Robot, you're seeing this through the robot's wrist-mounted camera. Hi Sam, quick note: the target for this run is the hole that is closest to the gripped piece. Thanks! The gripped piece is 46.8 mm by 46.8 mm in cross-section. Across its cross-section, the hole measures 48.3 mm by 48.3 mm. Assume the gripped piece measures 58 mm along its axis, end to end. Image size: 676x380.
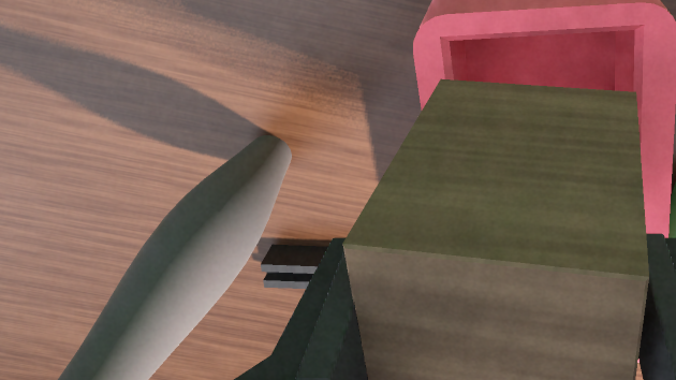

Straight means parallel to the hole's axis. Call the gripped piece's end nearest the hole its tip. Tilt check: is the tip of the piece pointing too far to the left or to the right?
right
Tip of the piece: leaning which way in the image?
Right
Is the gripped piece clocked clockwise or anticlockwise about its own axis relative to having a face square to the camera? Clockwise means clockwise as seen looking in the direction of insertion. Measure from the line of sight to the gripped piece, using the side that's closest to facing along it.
Anticlockwise
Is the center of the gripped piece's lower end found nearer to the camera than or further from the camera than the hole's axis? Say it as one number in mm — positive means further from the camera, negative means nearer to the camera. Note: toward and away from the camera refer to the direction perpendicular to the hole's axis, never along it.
5.4
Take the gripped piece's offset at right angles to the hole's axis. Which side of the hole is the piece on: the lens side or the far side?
the far side
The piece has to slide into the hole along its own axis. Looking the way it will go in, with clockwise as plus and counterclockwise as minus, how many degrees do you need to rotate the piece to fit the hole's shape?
-4°
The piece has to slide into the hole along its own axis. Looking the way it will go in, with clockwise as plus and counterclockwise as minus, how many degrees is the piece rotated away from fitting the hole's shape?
+4°
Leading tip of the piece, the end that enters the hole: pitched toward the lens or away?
Toward the lens
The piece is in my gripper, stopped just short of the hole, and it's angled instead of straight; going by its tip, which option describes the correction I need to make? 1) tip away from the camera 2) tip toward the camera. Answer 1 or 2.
1
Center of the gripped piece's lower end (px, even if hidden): (535, 165)
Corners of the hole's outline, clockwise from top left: (448, 43), (636, 32), (632, 190), (466, 198)
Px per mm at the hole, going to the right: 3.7
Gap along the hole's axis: 13.6 mm
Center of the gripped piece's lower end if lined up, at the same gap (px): (548, 146)
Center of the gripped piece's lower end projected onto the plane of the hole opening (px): (534, 139)
